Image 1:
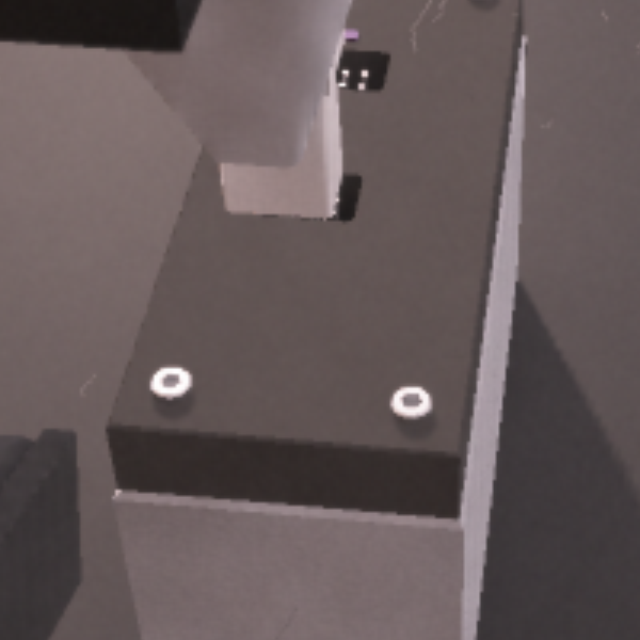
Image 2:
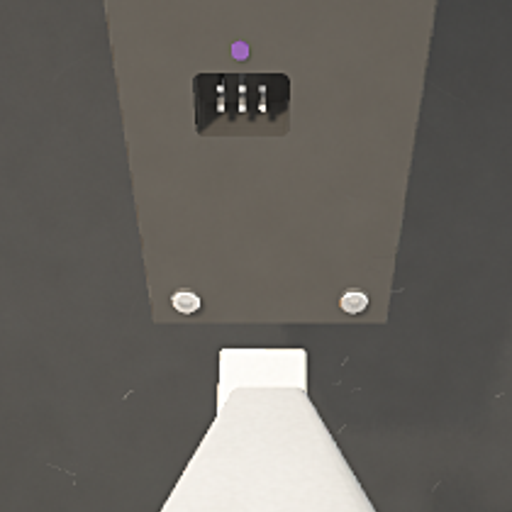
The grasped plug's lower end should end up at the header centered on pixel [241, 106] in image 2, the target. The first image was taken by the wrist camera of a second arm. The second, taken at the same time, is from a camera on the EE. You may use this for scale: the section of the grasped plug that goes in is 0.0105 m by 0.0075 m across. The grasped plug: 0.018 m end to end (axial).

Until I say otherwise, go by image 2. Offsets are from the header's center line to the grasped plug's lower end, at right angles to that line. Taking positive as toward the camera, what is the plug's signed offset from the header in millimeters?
-22.5 mm

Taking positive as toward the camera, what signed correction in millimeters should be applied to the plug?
+22.5 mm

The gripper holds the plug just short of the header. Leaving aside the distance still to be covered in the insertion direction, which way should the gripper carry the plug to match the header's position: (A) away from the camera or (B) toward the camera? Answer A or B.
B

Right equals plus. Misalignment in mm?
3.1 mm

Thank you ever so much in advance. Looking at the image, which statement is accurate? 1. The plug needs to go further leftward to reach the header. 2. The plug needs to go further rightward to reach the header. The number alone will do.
1

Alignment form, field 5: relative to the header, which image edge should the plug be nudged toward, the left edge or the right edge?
Left edge
